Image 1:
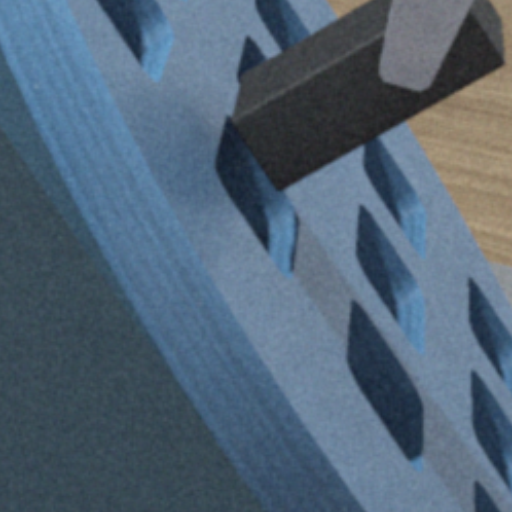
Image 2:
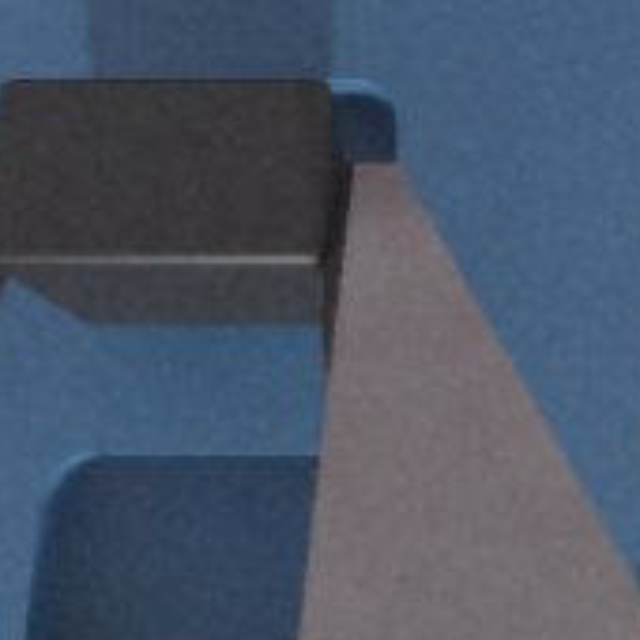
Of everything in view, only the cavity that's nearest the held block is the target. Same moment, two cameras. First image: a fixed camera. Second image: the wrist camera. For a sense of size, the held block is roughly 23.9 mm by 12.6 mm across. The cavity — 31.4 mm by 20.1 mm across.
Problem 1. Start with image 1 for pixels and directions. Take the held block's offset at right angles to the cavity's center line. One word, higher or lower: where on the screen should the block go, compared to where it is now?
lower
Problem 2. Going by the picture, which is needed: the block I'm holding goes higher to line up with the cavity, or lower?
lower
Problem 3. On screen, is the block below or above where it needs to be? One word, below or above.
above
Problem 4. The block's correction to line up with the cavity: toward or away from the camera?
Away
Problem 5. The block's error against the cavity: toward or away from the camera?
Toward
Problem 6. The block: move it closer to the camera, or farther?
Farther
